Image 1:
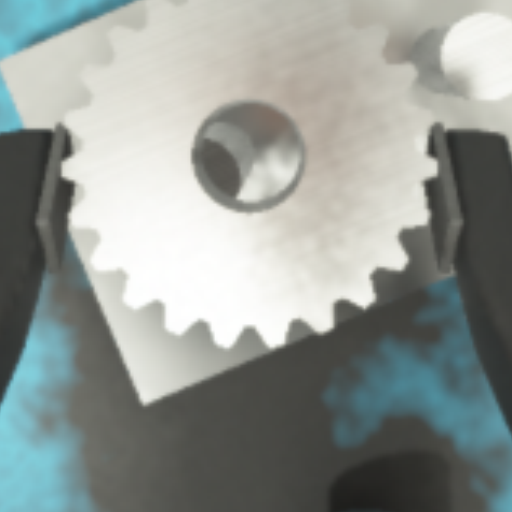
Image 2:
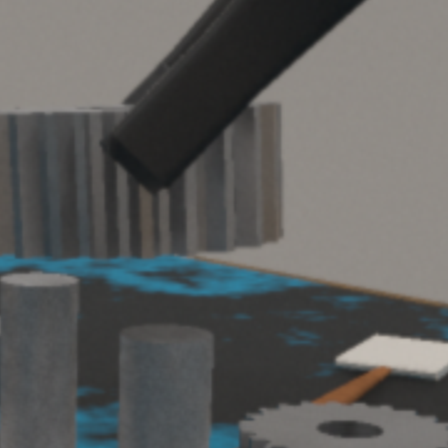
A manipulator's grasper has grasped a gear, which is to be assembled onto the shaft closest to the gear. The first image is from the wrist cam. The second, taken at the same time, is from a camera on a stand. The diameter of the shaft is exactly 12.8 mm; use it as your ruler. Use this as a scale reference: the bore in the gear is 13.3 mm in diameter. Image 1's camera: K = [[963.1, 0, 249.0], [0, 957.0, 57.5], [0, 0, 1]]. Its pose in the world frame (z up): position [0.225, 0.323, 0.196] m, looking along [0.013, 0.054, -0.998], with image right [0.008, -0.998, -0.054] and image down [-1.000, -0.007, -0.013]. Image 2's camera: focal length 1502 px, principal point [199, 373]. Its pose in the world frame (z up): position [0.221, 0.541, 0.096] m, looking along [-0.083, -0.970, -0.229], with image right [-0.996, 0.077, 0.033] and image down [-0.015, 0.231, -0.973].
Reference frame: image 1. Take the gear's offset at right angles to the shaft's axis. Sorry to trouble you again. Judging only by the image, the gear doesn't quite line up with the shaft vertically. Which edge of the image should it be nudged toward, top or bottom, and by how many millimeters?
Bottom, 5.2 mm

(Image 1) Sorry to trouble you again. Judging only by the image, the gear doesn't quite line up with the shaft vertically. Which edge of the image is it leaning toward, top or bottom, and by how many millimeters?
Top, 5.2 mm
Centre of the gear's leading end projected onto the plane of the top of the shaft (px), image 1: [254, 145]
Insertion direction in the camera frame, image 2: [-0.03, 0.97, 0.23]
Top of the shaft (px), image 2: [166, 333]
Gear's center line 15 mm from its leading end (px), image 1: [249, 155]
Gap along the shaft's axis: 11.5 mm
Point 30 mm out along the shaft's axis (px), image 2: [173, 114]
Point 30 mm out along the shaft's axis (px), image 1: [169, 209]
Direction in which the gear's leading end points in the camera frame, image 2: [0.03, 0.98, 0.19]

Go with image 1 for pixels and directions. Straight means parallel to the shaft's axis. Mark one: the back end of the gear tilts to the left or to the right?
right
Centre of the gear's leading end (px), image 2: [128, 241]
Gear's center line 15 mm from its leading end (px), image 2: [124, 134]
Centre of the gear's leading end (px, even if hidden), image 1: [250, 151]
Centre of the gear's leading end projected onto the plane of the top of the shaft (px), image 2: [126, 321]

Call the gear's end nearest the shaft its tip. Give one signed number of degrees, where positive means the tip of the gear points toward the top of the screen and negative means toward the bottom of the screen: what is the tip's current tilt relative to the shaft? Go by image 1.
-3

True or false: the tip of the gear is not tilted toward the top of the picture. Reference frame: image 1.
True
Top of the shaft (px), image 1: [197, 180]
